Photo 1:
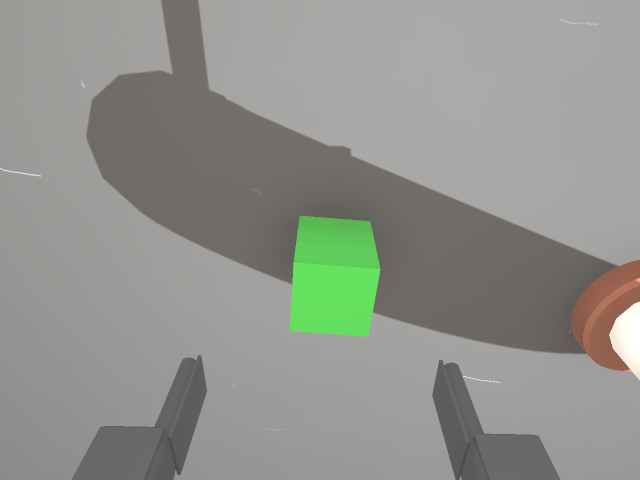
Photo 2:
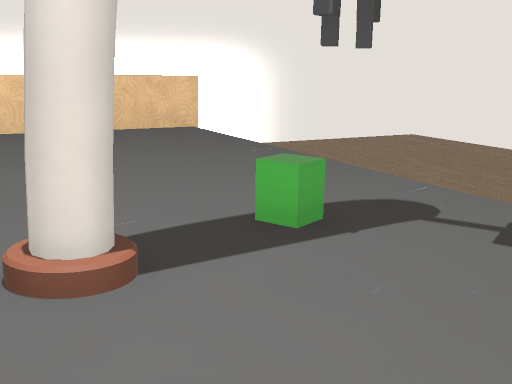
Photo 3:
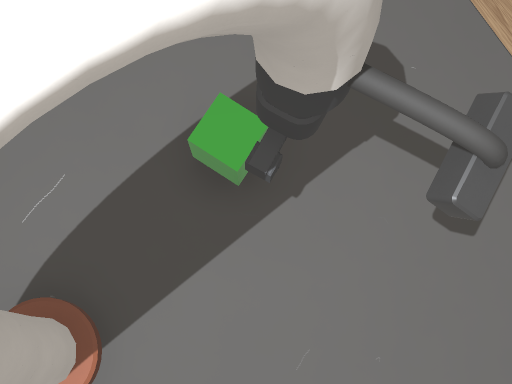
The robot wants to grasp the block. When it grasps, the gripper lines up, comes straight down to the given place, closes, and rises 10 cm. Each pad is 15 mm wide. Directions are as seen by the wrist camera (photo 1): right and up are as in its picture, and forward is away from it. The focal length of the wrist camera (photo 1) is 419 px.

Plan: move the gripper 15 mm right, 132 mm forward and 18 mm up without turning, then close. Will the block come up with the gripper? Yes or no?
Yes

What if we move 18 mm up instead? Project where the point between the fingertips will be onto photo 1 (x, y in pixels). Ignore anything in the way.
(319, 315)

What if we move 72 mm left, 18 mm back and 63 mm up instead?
(32, 148)
